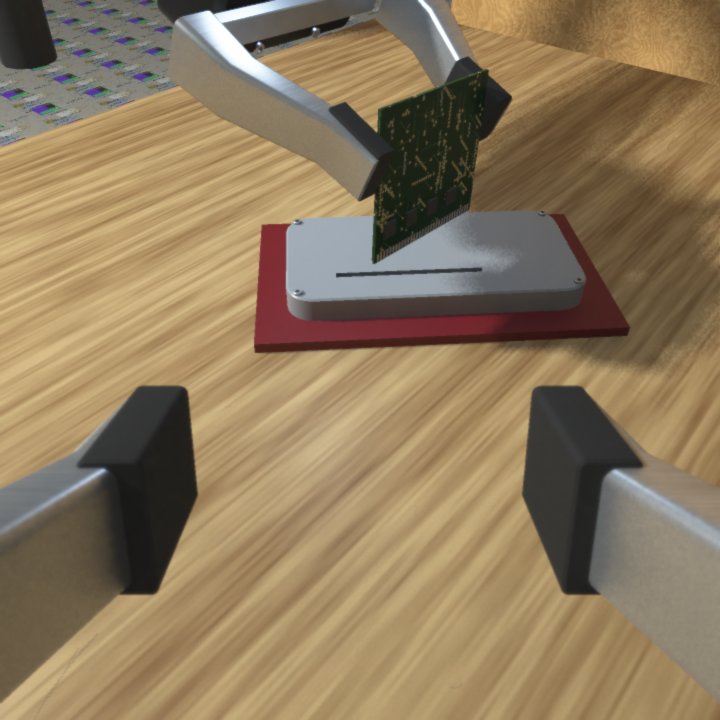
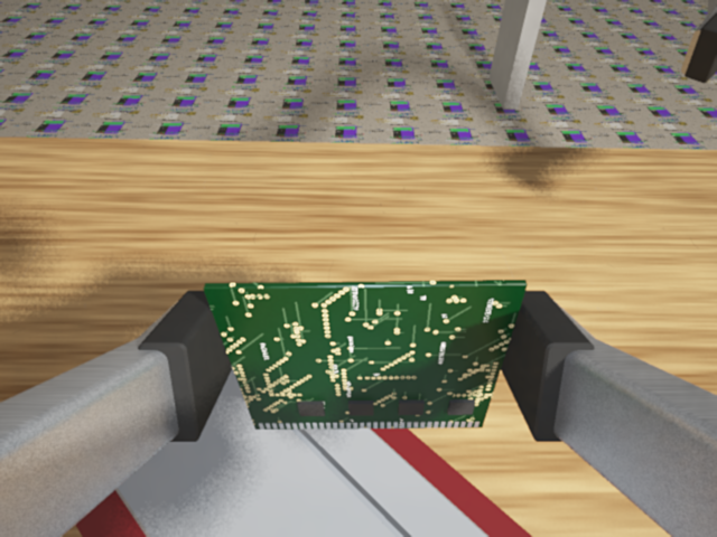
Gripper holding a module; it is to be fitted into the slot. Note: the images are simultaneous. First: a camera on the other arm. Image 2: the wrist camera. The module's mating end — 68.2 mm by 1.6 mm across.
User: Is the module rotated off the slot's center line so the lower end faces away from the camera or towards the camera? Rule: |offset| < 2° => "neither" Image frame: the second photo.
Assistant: neither
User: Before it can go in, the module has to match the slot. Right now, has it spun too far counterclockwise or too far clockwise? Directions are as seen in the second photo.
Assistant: counterclockwise
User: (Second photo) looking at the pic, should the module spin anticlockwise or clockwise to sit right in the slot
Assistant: clockwise
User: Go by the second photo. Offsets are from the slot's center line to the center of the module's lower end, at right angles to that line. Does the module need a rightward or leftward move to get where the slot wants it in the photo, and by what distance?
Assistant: Leftward, 2.7 mm
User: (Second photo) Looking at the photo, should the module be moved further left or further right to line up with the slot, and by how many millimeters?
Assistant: Further left, 2.7 mm
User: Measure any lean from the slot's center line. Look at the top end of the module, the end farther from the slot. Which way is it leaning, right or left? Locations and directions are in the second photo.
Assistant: Left
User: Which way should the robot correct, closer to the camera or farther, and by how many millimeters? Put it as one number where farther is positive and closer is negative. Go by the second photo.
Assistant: -8.7 mm
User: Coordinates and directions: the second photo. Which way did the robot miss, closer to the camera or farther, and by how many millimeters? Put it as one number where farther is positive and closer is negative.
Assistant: +8.7 mm
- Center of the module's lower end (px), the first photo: [423, 234]
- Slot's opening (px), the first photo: [409, 272]
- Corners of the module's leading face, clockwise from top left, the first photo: [373, 262], [464, 209], [467, 210], [376, 263]
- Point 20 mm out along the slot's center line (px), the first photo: [412, 235]
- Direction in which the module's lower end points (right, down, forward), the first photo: [-0.03, 0.77, 0.63]
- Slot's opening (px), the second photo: [356, 488]
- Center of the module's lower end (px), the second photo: [368, 426]
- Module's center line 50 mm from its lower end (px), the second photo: [365, 322]
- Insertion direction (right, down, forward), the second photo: [-0.03, 0.71, 0.70]
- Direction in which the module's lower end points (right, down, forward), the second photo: [0.02, 0.70, 0.71]
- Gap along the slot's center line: 25.3 mm
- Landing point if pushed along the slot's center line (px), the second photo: [365, 463]
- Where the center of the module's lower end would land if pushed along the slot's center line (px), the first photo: [420, 282]
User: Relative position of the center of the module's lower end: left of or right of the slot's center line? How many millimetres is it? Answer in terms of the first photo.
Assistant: Right, 5.0 mm
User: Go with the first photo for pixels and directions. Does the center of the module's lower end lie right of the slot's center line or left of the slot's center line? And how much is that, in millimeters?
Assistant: Right, 5.0 mm
